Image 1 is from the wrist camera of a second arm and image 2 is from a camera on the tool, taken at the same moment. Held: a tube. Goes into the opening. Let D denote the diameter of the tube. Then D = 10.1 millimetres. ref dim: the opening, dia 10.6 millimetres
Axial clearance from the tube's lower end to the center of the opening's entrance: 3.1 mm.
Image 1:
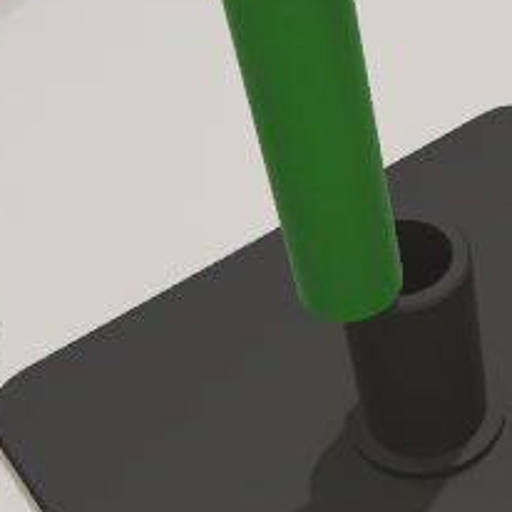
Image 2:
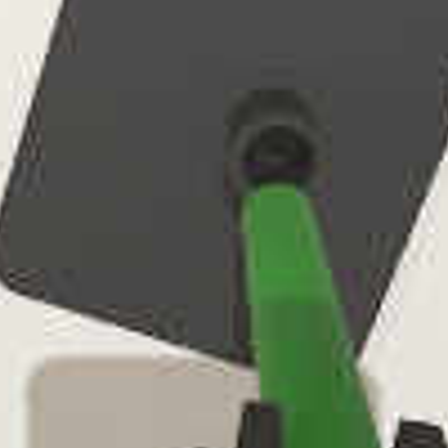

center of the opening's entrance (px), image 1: [401, 256]
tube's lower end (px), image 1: [350, 282]
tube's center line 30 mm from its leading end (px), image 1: [295, 30]
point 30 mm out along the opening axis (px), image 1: [361, 14]
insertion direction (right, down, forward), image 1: [0.07, 0.70, 0.72]
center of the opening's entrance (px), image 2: [278, 161]
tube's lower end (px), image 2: [276, 217]
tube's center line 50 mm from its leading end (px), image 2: [298, 325]
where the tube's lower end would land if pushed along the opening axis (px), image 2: [275, 212]
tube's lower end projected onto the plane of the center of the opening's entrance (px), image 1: [354, 304]

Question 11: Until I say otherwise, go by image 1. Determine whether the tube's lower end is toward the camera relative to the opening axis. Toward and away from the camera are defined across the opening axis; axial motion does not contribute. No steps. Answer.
yes

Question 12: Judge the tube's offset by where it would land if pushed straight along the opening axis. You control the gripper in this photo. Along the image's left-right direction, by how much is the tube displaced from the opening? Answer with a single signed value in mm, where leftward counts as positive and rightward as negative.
+5.3 mm

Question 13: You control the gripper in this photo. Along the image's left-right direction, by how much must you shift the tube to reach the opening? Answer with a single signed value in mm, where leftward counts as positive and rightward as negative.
-5.3 mm
